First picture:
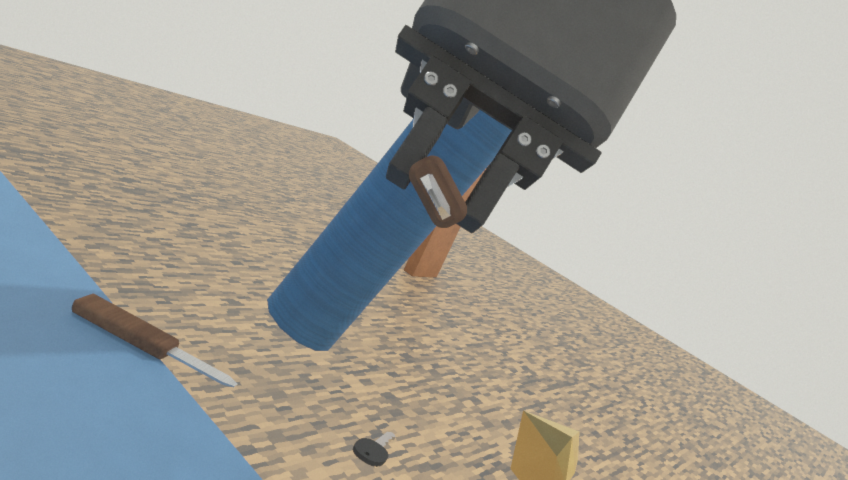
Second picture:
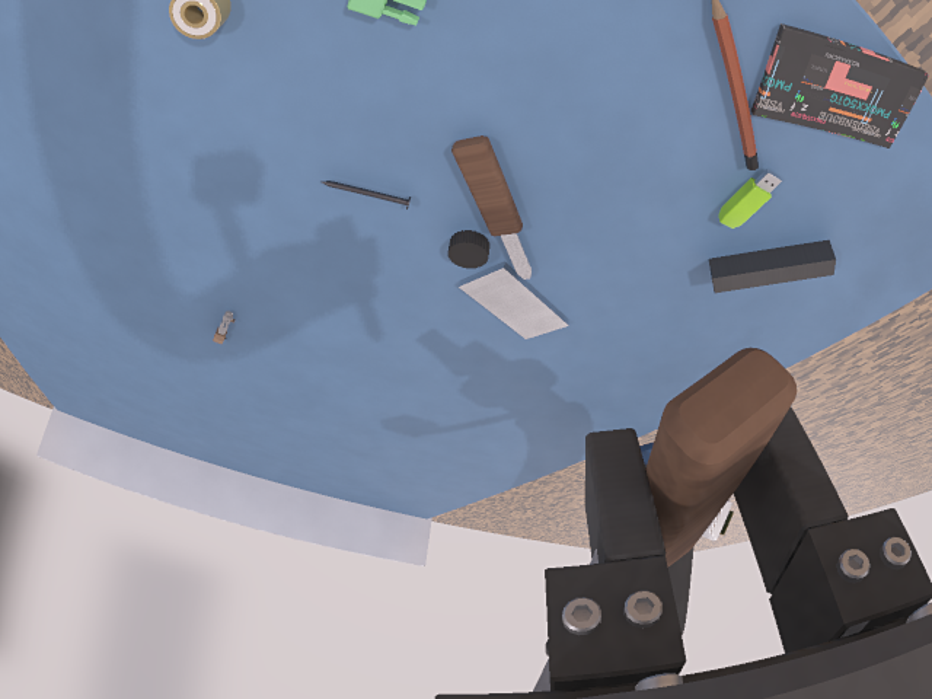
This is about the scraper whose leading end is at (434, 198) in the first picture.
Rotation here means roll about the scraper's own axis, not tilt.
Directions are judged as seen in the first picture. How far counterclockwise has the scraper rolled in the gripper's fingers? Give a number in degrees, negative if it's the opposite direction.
-29

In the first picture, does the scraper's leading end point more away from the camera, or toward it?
Toward

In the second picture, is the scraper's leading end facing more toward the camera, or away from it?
Away

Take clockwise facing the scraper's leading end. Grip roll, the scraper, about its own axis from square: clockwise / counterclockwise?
Clockwise
